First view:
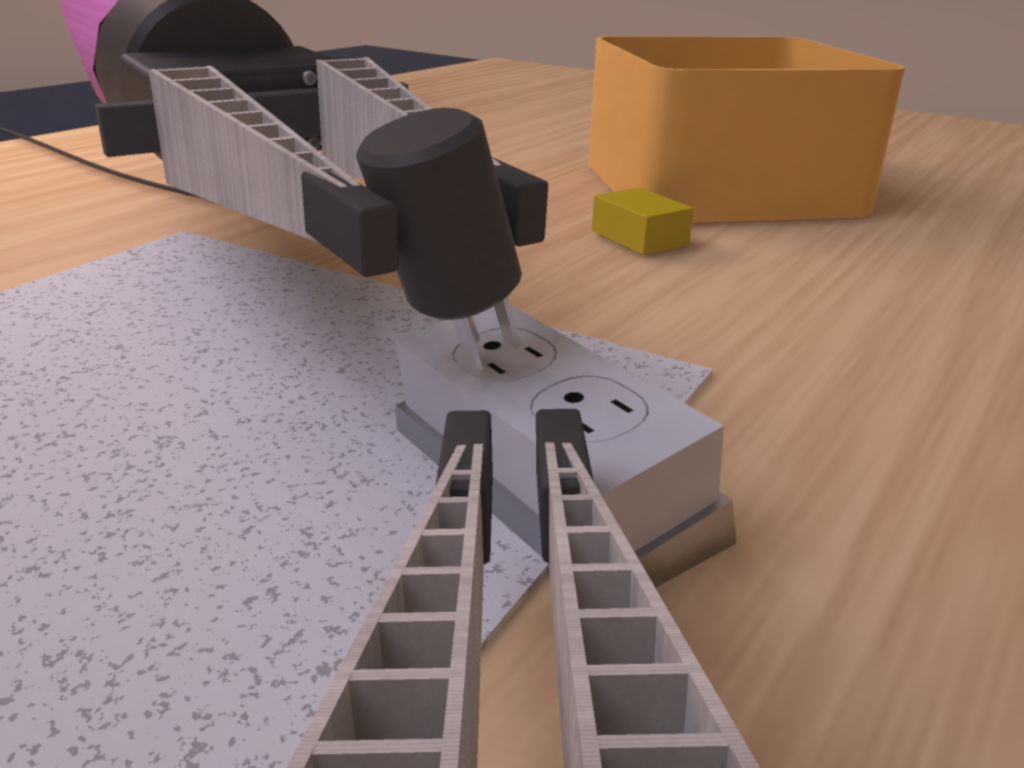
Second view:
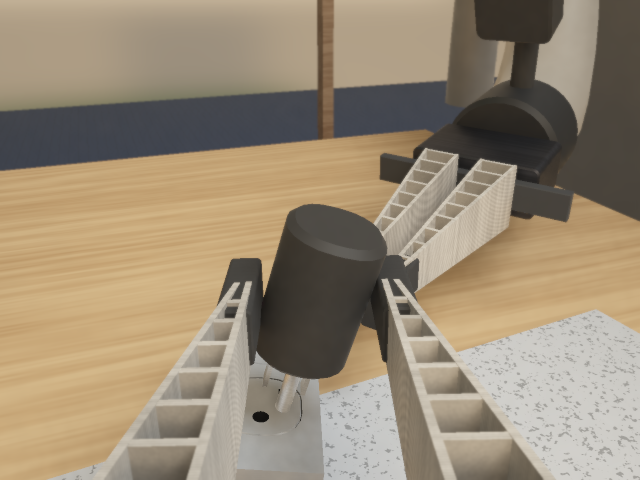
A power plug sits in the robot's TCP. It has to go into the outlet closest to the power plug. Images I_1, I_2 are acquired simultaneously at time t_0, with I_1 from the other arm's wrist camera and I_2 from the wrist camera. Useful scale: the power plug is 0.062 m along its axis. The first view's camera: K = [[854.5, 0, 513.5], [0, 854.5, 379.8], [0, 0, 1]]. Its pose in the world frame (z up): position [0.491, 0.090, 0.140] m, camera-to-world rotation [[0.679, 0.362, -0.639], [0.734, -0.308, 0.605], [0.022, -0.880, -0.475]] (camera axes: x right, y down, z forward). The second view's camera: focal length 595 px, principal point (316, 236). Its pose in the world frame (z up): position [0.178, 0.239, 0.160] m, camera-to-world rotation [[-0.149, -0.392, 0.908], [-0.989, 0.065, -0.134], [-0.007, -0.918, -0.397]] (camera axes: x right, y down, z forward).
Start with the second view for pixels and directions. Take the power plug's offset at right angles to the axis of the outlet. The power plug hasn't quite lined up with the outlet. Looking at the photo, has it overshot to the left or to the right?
It has overshot to the right.

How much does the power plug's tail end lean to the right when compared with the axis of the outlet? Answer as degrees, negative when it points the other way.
10

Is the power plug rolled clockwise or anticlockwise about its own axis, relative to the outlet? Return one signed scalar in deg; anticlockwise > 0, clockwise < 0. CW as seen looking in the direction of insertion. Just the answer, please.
-2

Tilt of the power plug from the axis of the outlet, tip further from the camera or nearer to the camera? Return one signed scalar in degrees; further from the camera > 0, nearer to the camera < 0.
2

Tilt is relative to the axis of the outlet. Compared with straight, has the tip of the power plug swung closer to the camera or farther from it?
farther
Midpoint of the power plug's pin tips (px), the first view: (483, 348)
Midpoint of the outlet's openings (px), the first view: (504, 353)
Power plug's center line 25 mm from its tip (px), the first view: (459, 269)
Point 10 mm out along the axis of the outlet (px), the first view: (501, 321)
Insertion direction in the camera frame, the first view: [0.07, 0.84, 0.53]
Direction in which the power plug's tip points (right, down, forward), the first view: [0.23, 0.79, 0.58]
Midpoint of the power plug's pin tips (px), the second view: (282, 395)
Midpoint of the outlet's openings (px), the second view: (261, 404)
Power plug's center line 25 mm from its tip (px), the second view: (303, 333)
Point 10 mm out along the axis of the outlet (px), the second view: (263, 379)
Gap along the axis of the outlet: 4.1 mm
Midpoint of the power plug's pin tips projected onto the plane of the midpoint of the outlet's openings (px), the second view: (281, 405)
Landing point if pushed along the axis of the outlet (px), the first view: (484, 361)

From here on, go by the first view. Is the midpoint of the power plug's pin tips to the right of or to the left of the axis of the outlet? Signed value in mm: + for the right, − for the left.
-5.6
